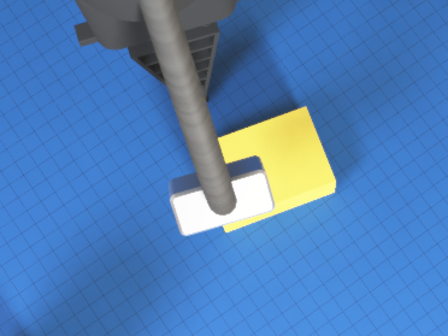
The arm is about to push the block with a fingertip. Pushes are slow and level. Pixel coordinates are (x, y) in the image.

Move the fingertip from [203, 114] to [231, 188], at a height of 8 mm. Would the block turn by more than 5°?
Yes.

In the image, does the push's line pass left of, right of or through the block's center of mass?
Left of it

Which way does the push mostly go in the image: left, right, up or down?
down
